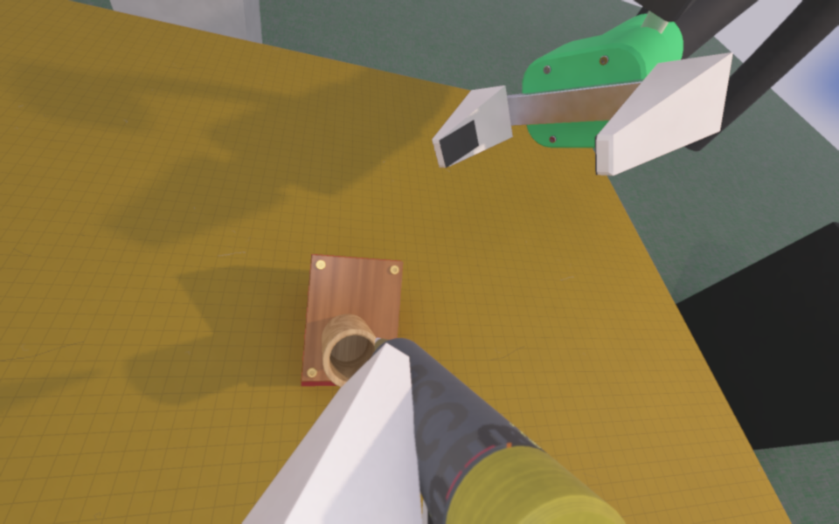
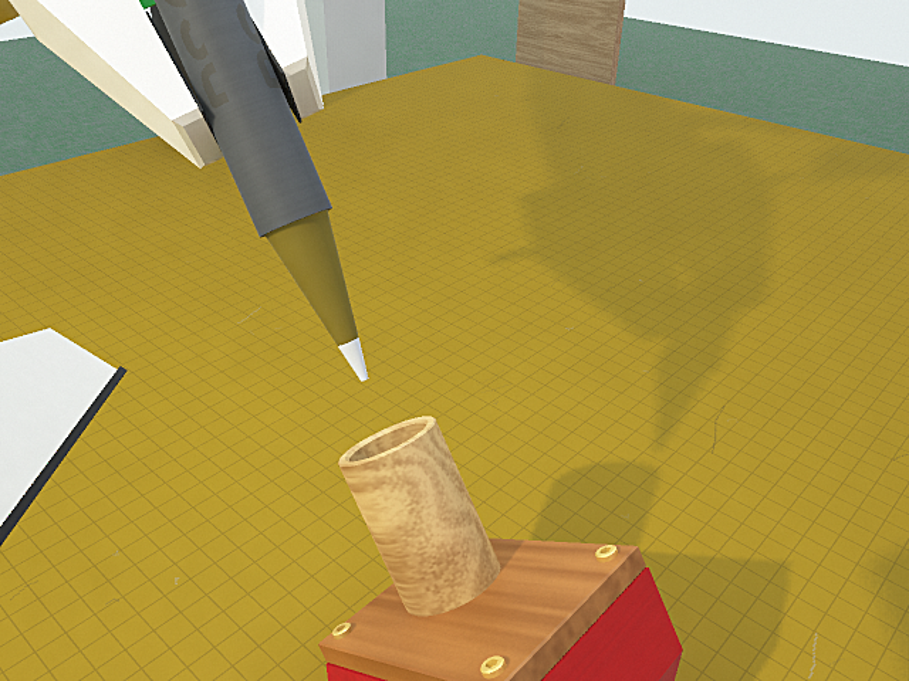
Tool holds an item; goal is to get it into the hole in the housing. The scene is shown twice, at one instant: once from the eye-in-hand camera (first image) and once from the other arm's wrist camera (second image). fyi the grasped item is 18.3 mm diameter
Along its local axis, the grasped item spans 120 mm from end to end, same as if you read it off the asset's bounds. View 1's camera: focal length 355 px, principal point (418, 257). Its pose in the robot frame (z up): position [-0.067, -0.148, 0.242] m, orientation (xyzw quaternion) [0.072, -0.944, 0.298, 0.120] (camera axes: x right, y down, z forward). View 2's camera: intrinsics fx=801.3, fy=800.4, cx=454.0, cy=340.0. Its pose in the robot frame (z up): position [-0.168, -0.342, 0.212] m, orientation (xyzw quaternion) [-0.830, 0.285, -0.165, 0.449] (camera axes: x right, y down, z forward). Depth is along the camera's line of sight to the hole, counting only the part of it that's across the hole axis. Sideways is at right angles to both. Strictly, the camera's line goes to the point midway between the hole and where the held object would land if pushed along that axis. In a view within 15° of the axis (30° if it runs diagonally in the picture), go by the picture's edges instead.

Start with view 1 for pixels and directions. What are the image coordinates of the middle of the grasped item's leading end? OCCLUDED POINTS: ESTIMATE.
(377, 339)
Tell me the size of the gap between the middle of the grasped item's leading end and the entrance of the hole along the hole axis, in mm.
19
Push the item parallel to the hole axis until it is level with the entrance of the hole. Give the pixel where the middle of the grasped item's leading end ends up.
(370, 330)
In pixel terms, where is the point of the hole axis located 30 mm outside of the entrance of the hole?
(361, 381)
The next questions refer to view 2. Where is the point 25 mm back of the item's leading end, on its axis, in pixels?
(323, 284)
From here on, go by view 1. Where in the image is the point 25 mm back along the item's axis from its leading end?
(388, 354)
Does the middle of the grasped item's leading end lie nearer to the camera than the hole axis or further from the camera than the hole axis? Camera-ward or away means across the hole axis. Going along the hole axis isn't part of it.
Nearer
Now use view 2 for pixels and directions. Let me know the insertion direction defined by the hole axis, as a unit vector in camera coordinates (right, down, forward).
[0.39, 0.91, 0.14]
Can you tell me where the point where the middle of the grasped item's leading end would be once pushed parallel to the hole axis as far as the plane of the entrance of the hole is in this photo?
(396, 449)
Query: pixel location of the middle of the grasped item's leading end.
(364, 379)
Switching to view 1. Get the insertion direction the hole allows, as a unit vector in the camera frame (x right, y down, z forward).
[-0.27, -0.01, 0.96]
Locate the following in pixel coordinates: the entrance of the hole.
(353, 359)
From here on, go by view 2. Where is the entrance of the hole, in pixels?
(386, 439)
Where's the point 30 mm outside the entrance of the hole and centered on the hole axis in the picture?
(339, 336)
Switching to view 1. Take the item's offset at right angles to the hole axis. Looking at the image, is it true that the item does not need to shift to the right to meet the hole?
Yes
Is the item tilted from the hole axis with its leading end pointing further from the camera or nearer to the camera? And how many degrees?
1° further
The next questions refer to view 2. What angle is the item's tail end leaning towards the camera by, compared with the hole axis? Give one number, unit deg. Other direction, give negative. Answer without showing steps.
1
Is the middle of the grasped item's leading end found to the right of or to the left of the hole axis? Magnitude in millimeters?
1 mm right
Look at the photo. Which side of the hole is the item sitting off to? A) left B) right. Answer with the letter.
B
